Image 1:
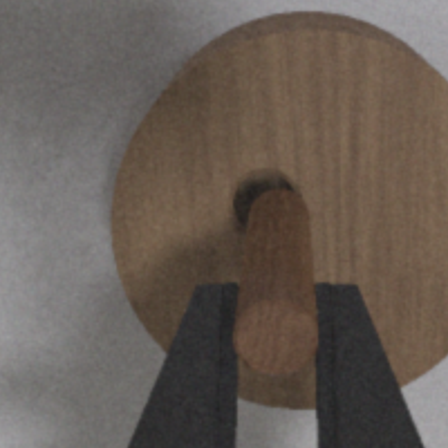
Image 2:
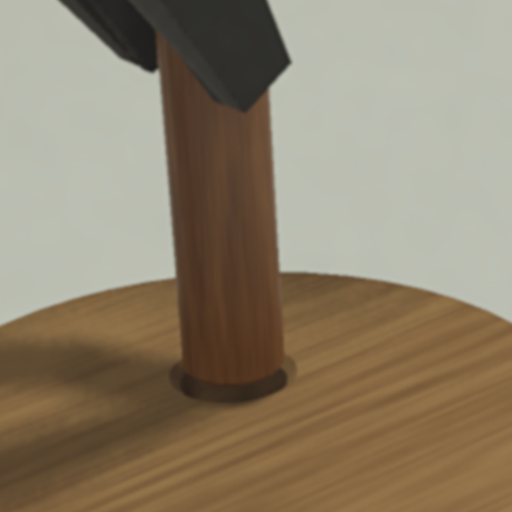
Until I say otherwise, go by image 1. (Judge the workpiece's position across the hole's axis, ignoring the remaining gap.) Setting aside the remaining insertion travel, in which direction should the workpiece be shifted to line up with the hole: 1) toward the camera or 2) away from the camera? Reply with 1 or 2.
1
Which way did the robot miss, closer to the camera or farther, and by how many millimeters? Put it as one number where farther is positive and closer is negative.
+1 mm
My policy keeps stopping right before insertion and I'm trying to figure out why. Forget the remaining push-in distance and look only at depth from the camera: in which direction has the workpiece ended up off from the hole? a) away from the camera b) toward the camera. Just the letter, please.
a
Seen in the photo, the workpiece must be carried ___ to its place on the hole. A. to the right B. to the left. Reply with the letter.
B
